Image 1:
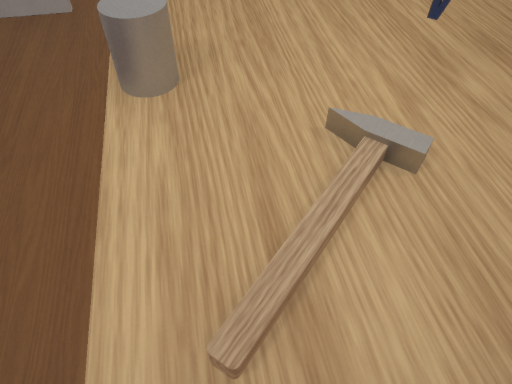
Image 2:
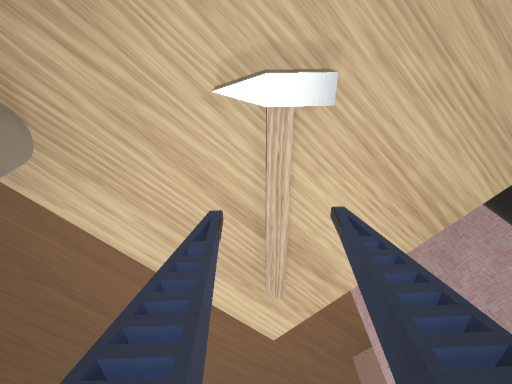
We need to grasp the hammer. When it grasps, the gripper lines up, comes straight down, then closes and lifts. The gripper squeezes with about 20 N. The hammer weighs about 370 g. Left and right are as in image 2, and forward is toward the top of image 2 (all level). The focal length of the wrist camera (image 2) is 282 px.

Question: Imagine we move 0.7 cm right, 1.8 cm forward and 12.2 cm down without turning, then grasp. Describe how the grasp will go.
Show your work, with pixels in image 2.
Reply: Open fingertips: (243, 110) and (304, 109)
Their height above the table: 1.4 cm
Way in: clear.
The fingers overlap it by 0.4 cm from their tips.
Width at the pads: 2.1 cm
Once gripped, the pads press on it head-on.
Weight: about 370 g
Center of mass: (283, 108), 0.2 cm horizontally from the middle of where it's gripped
The pads can hold that.
Answer: It's held firmly, and lifts cleanly.

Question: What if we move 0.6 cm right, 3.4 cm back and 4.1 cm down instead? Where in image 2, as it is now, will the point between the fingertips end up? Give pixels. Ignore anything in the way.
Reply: (278, 222)

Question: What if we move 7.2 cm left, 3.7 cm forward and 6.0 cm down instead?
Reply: (144, 102)

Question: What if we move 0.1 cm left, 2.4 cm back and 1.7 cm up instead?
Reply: (275, 280)

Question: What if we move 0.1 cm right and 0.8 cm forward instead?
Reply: (280, 198)
